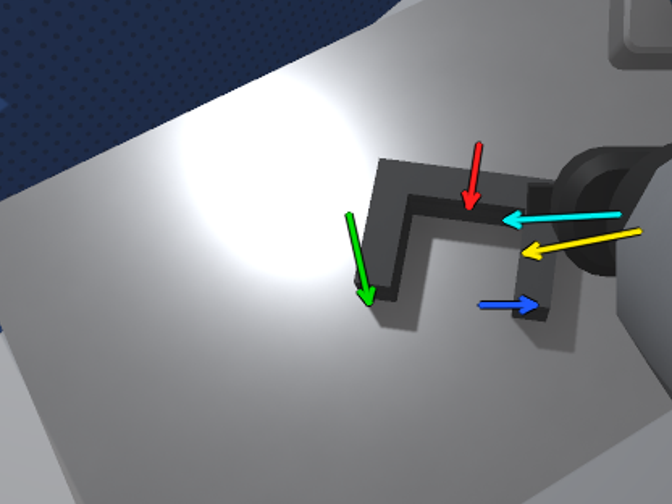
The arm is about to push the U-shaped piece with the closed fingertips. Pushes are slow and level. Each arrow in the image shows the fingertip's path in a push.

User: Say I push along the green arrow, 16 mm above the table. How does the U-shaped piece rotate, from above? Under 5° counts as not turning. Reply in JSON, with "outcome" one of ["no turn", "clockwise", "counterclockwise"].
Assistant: {"outcome": "counterclockwise"}
